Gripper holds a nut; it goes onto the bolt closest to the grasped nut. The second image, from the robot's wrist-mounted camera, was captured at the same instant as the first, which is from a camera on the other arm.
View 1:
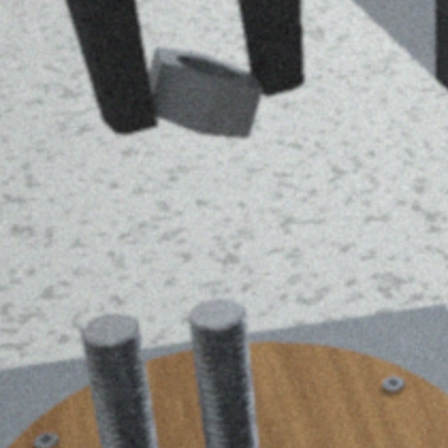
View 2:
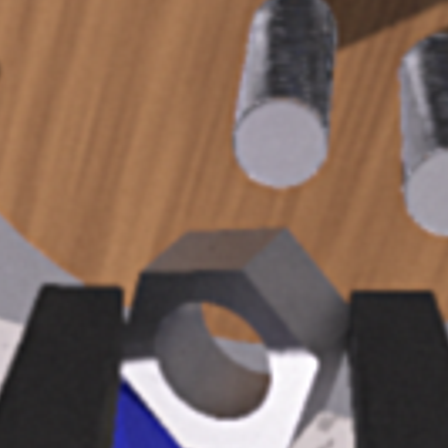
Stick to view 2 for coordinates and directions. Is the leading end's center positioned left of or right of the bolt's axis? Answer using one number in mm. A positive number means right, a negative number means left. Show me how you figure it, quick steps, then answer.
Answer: Leading end at (258, 317), bolt at (280, 144)
Gap along the axis ≈ 36.7 mm
Pushed straight on, it lands at (280, 142)
Its miss has a component of 0.0 px right
Scale that way ≈ 9.98 px/mm
Offset = 0.0 / 9.98 = 0.0 mm
=> 0.0
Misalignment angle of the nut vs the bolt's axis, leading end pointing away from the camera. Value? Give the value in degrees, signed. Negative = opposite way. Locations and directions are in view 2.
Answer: -2
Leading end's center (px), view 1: (195, 118)
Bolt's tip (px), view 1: (216, 312)
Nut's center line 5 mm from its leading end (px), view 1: (203, 88)
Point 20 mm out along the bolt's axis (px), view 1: (205, 210)
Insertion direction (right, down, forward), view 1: [-0.03, 0.84, 0.54]
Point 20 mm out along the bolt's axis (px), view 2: (269, 231)
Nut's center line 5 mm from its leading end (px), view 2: (232, 343)
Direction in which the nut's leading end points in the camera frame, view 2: [0.47, -0.43, 0.77]
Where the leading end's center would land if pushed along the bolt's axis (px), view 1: (217, 312)
